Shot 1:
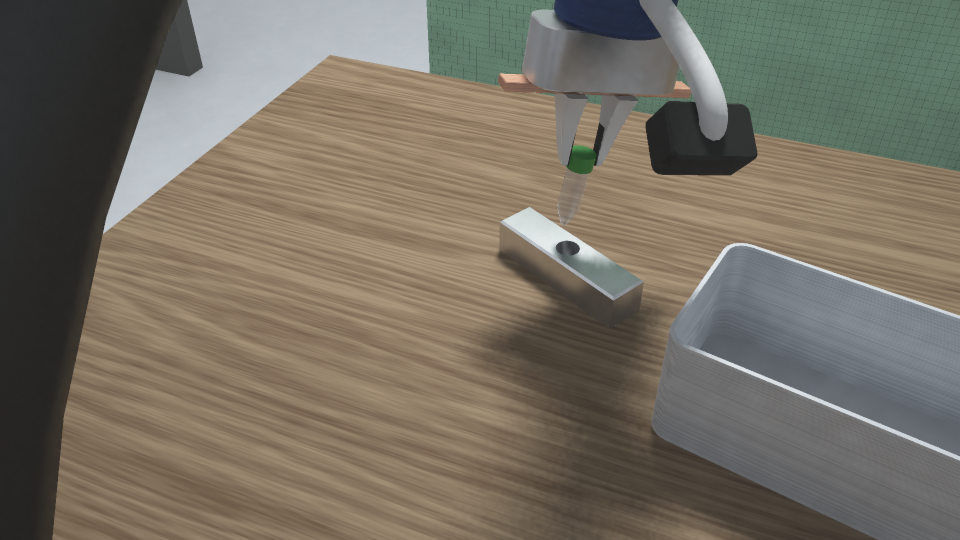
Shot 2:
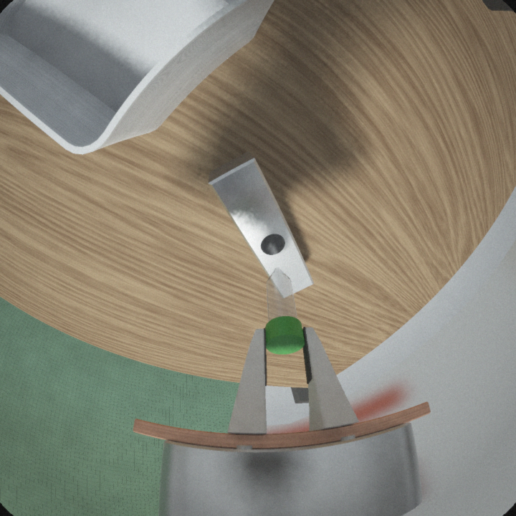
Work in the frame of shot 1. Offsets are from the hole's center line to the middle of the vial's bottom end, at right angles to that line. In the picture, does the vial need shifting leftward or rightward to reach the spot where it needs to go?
It needs shifting rightward.

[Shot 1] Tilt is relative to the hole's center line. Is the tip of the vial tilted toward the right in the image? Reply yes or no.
no

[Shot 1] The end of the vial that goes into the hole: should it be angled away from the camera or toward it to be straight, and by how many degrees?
Away from the camera, 3°

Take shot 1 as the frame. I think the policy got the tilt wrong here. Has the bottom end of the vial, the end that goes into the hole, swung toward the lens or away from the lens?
toward

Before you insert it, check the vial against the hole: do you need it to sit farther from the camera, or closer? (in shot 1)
Closer
